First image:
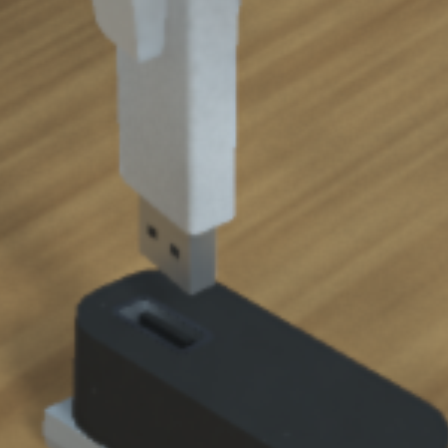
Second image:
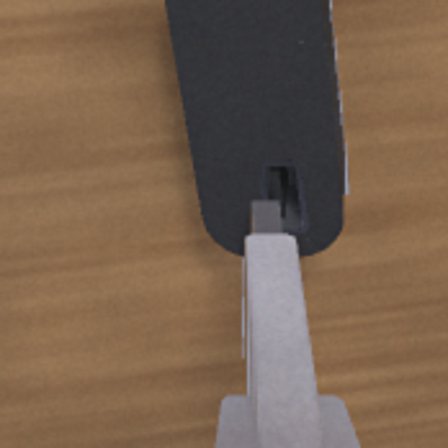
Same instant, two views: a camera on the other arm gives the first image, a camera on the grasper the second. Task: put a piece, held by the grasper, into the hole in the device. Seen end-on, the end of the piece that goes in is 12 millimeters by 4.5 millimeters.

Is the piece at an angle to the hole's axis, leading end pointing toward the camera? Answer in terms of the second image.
No

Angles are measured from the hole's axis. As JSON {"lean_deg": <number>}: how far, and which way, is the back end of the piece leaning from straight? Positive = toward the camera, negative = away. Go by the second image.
{"lean_deg": 4}

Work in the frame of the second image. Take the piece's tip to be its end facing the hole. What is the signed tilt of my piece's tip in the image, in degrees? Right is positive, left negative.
-7°

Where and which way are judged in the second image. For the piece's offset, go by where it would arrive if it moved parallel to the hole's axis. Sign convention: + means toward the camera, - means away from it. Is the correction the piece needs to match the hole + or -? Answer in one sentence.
The correction is +.

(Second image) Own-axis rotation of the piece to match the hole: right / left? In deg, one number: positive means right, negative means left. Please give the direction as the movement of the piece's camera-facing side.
-8

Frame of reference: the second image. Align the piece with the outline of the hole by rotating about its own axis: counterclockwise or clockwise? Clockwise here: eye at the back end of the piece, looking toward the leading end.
Counterclockwise
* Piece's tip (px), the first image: (177, 268)
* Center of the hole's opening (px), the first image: (162, 324)
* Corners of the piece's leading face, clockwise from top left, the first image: (138, 252), (165, 241), (216, 284), (189, 297)
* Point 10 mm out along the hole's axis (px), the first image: (166, 262)
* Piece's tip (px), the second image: (263, 231)
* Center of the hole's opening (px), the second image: (283, 198)
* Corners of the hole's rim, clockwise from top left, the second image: (263, 166), (295, 165), (302, 228), (271, 229)
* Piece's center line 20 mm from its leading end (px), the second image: (271, 317)
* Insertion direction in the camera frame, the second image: [0.13, -0.44, 0.89]
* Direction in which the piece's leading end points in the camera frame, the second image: [0.00, -0.38, 0.92]
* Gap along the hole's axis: 7.7 mm
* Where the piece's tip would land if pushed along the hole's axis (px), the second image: (266, 201)
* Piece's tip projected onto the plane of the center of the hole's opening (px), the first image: (174, 315)

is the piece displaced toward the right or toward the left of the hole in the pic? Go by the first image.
toward the right

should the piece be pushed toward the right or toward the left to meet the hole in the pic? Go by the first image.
toward the left

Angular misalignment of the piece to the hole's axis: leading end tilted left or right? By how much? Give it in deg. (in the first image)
3° right

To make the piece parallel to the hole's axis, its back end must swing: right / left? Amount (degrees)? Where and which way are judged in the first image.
3° right
